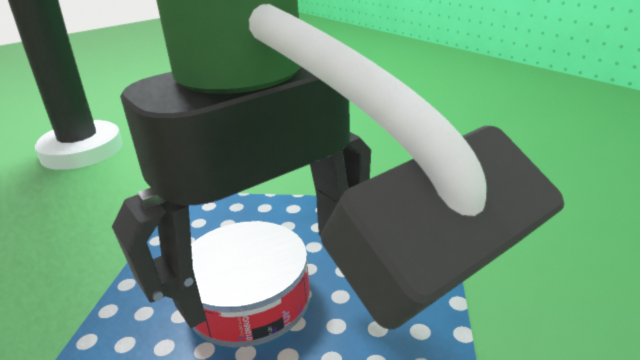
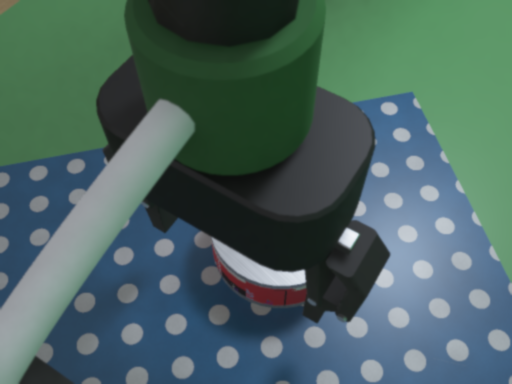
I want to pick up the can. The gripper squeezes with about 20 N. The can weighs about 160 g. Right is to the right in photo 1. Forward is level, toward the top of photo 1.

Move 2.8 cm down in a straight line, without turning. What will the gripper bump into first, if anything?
Nothing
